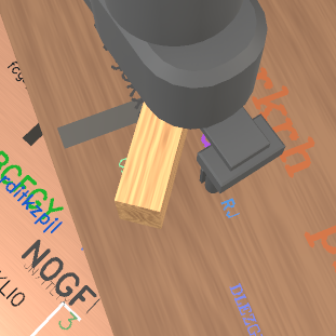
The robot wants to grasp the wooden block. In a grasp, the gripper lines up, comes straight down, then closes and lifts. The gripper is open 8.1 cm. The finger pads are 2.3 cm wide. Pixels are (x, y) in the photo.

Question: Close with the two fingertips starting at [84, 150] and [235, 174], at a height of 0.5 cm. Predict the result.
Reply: It's held firmly, and lifts cleanly.
